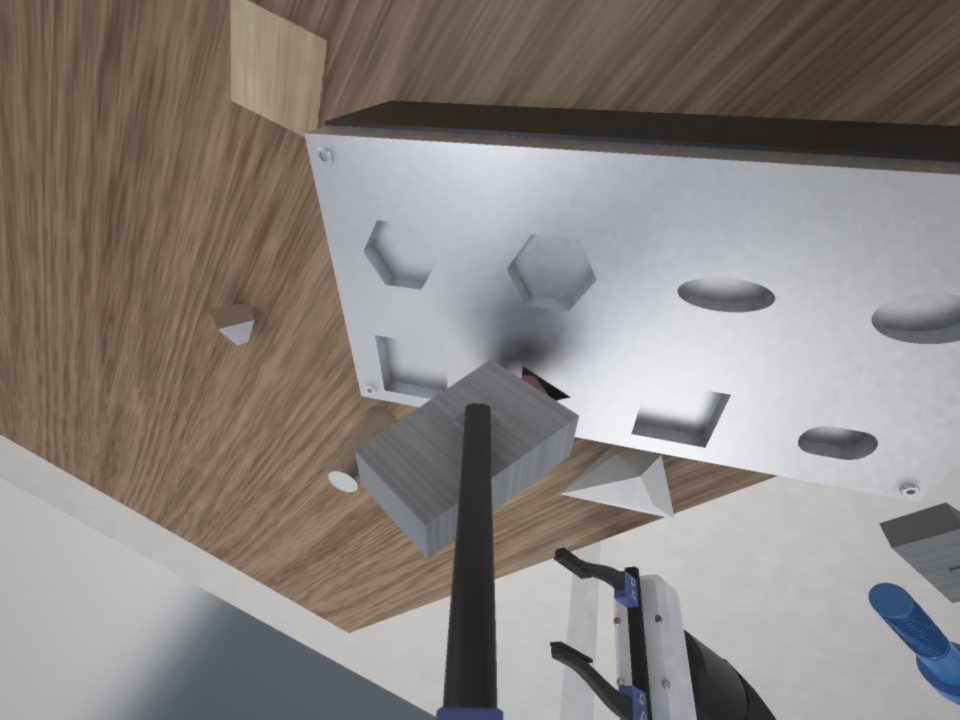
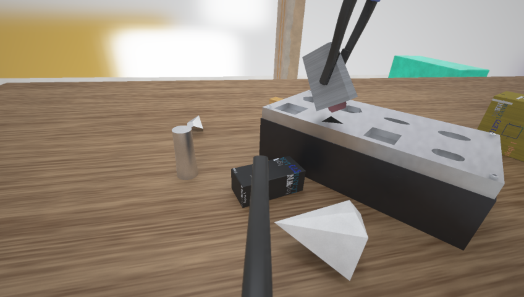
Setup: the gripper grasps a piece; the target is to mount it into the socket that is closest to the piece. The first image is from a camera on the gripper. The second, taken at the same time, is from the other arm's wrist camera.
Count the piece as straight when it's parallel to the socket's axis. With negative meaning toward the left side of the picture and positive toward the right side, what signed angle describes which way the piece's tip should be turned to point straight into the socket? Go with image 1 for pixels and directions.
-31°

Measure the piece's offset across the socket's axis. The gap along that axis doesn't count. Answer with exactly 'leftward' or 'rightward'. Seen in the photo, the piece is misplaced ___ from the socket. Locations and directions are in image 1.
rightward

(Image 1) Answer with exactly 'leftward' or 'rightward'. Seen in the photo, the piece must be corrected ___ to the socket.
leftward

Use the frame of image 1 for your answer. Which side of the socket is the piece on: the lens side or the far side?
the lens side
